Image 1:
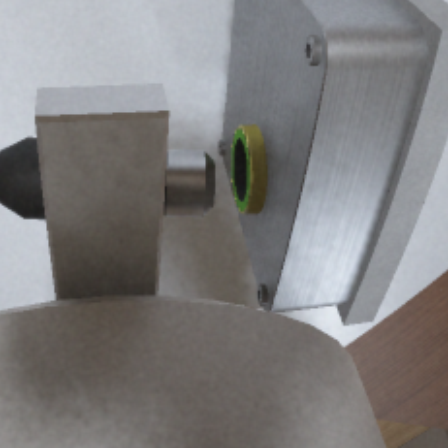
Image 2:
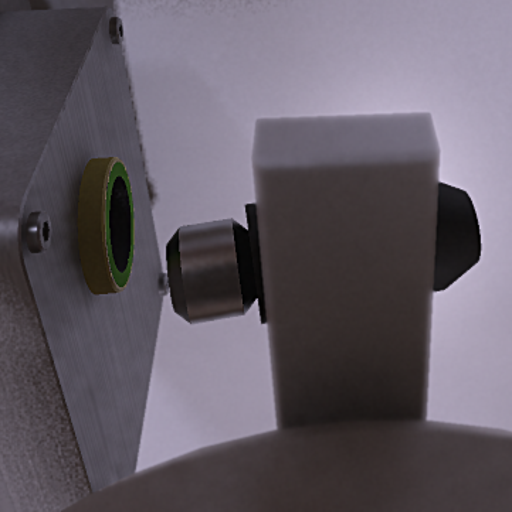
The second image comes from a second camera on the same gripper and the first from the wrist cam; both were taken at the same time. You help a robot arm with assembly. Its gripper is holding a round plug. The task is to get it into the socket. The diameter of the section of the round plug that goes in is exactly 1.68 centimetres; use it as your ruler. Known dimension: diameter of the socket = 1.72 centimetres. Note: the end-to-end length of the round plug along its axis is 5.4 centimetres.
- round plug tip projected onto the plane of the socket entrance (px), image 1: (250, 182)
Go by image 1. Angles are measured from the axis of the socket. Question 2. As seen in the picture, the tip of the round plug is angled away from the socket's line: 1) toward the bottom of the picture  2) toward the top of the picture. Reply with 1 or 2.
1
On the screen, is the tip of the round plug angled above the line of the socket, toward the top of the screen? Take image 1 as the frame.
No
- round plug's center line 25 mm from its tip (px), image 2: (314, 252)
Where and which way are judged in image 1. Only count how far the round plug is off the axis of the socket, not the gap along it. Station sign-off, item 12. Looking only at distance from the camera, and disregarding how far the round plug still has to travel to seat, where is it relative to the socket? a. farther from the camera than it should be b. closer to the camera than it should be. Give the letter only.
b
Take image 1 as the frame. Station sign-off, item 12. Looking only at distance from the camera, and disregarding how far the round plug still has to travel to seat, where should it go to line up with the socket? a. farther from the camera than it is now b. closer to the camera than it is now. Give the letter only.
a
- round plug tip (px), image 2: (171, 277)
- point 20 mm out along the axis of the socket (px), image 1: (166, 173)
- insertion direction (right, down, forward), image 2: [-0.99, 0.06, -0.09]
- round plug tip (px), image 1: (213, 184)
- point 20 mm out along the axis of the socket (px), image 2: (233, 215)
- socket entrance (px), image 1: (240, 169)
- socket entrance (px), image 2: (120, 223)
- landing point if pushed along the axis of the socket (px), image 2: (115, 282)
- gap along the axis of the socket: 9.4 mm
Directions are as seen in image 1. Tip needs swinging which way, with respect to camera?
Away from the camera.
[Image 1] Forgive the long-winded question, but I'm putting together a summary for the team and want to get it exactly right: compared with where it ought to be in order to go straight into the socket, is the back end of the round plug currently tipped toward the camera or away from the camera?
Away
